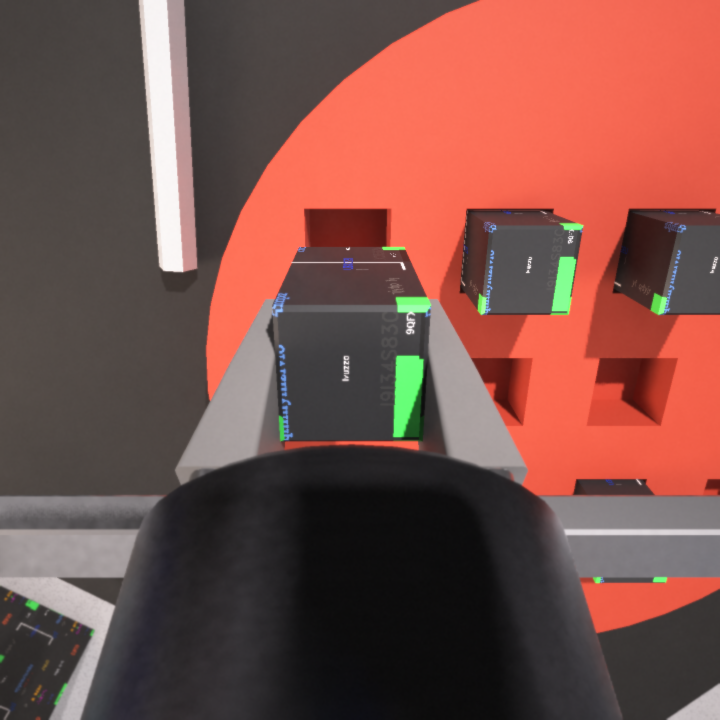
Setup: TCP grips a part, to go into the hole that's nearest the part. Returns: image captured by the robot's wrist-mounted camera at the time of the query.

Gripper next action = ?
Move the part 1.3 mm to the left and 2.3 mm toward the top of the picture. Then push it straight in.
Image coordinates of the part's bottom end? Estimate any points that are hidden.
[351, 296]
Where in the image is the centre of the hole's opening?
[347, 252]
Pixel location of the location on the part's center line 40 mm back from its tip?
[351, 357]
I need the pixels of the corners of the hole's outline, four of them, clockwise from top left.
[303, 208], [391, 208], [389, 293], [306, 293]
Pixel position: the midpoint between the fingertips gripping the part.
[351, 328]
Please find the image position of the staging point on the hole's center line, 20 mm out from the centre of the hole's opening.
[347, 266]
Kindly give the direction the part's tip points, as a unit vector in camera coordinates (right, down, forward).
[0.00, -0.38, 0.92]
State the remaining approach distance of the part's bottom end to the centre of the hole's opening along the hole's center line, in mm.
Hard to tell from nearly end-on: about 36 to 55 mm. A side view would settle it.
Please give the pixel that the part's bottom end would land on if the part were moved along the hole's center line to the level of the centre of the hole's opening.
[351, 259]
